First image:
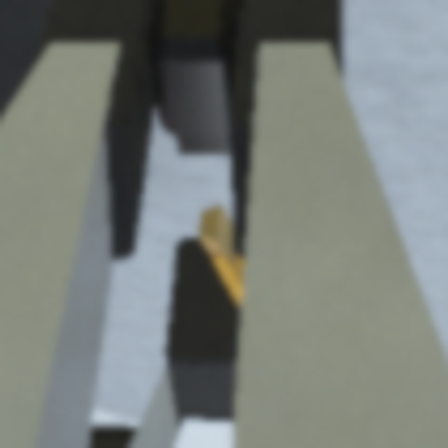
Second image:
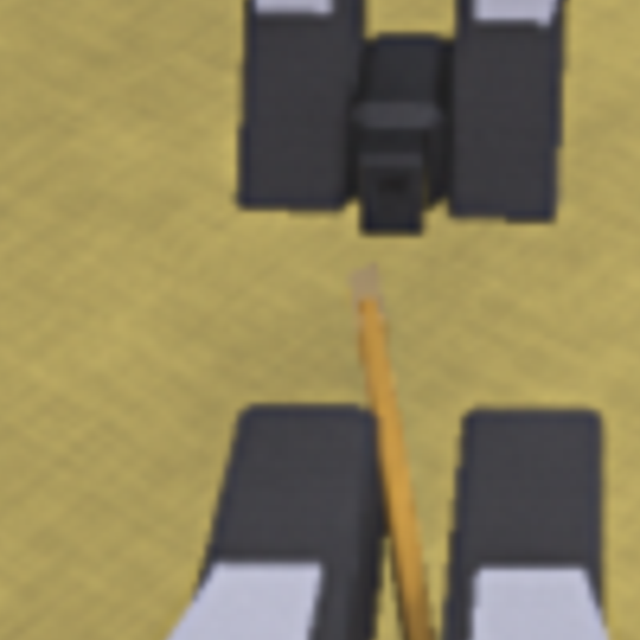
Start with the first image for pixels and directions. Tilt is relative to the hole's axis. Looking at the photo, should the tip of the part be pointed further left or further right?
It should be pointed further right.
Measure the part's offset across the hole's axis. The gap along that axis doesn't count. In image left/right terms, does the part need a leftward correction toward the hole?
No
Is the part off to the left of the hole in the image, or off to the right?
It's off to the left.
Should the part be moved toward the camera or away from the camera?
away from the camera
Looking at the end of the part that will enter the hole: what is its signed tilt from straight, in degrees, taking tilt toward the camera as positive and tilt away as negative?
3°
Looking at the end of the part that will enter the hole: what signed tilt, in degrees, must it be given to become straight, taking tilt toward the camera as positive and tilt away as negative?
-3°
